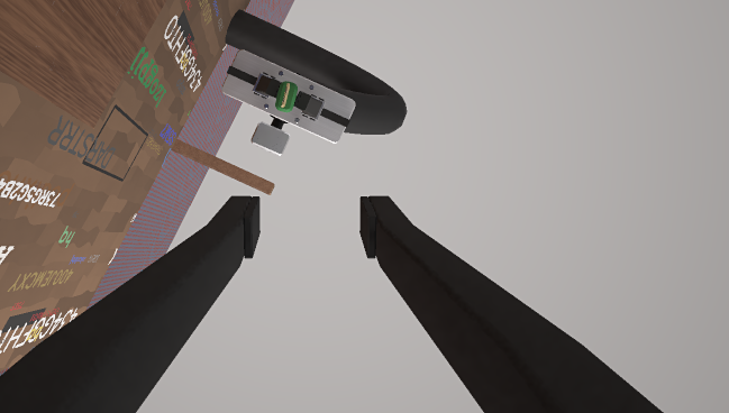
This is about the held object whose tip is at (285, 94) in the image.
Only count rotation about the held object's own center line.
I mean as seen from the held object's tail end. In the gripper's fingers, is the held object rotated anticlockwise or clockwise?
Clockwise
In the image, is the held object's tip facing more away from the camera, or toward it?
Toward
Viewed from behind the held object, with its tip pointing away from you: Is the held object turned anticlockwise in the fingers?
No
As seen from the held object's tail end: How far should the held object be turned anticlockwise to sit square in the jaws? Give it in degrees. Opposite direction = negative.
10
